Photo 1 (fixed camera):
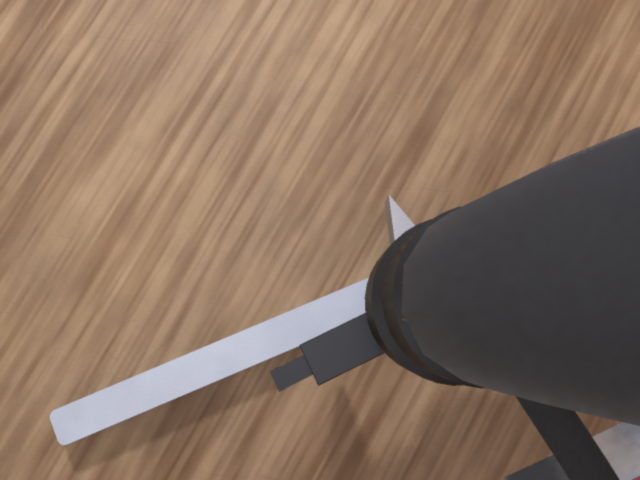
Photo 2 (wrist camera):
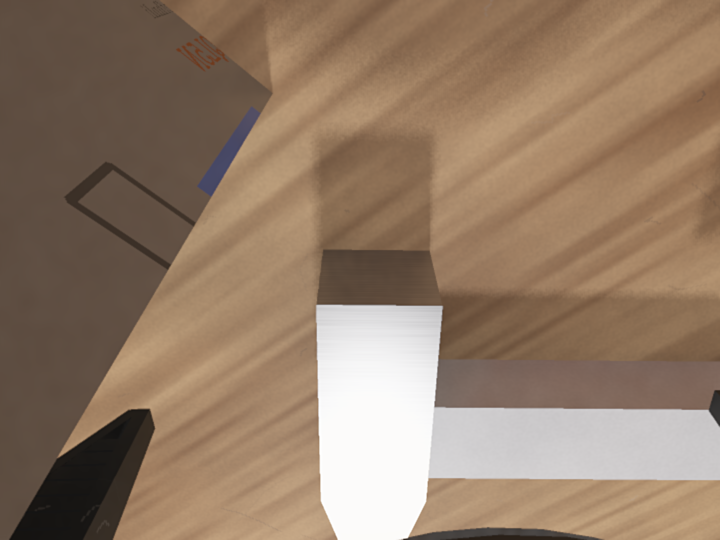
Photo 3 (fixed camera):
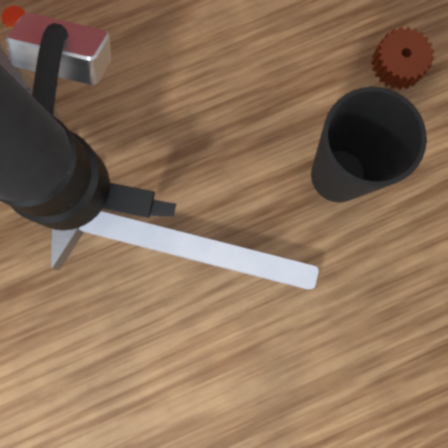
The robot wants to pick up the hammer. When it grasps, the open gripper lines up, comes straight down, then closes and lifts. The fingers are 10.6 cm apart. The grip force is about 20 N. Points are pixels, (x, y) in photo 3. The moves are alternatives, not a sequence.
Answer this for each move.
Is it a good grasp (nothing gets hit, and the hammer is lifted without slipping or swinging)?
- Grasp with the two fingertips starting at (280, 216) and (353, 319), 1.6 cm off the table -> No
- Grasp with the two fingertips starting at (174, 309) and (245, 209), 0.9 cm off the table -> No
